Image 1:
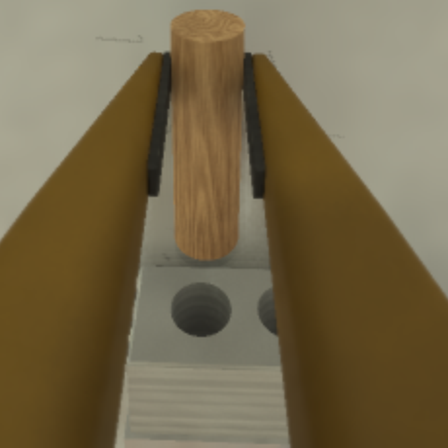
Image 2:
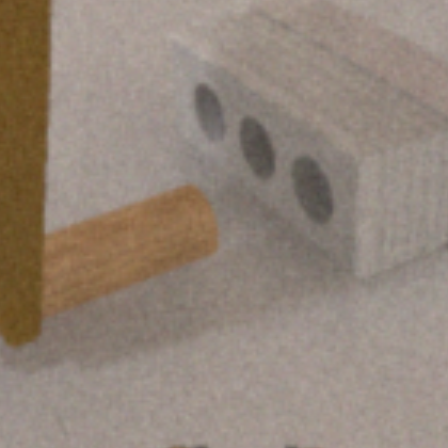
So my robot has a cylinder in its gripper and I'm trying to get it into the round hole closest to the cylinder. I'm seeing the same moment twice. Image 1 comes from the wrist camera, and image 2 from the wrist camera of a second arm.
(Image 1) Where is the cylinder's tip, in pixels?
(206, 234)

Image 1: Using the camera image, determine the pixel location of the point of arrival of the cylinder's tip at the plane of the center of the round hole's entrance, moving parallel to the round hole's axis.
(205, 314)

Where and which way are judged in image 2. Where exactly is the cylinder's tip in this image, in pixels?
(200, 219)

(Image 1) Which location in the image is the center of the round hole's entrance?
(201, 308)

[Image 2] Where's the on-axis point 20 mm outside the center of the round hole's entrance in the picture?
(228, 219)

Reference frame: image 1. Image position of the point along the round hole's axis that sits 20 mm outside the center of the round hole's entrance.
(201, 248)

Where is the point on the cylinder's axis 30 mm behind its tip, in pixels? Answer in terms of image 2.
(62, 269)

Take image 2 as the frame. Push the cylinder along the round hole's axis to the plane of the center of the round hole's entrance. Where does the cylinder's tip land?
(308, 181)

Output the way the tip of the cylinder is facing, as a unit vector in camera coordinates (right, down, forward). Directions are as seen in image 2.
[0.86, -0.35, 0.37]

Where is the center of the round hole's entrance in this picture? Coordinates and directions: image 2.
(311, 190)

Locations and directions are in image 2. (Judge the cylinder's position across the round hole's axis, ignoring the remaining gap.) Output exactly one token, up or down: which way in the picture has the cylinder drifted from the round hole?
up

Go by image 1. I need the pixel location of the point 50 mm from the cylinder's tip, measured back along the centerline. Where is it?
(207, 43)

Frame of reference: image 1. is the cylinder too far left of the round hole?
no

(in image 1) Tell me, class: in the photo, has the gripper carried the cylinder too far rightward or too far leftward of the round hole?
It has carried it too far rightward.
